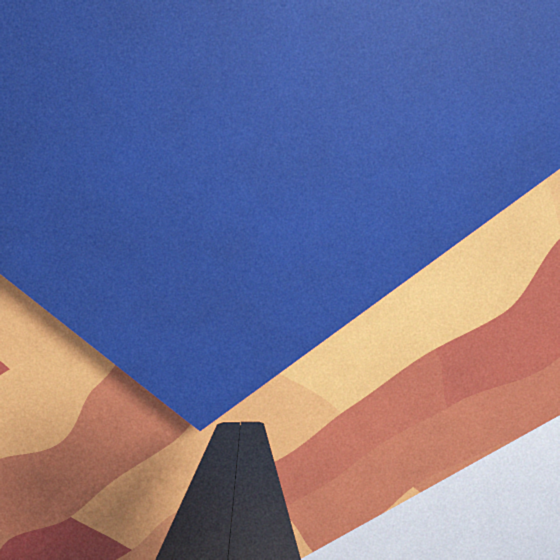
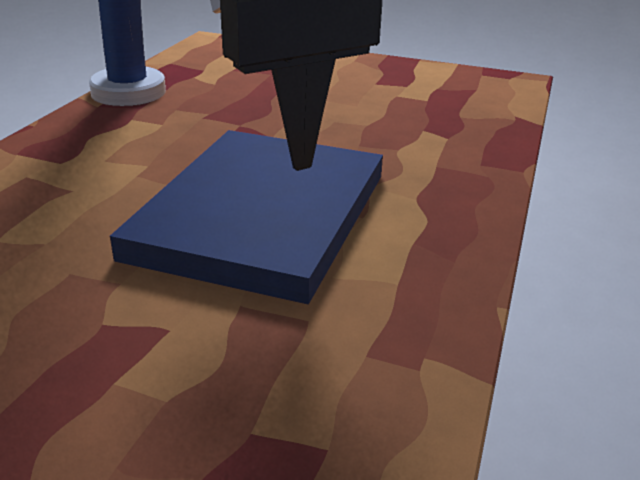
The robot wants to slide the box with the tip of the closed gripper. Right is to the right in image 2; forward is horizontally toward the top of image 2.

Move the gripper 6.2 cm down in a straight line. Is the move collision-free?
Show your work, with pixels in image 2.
Path of the gripper's tip: [302, 168] to [301, 239]
Height above the table: 8.0 cm to 1.8 cm
After 5.6 cm, a finger hits the box at [306, 230].
Answer: No
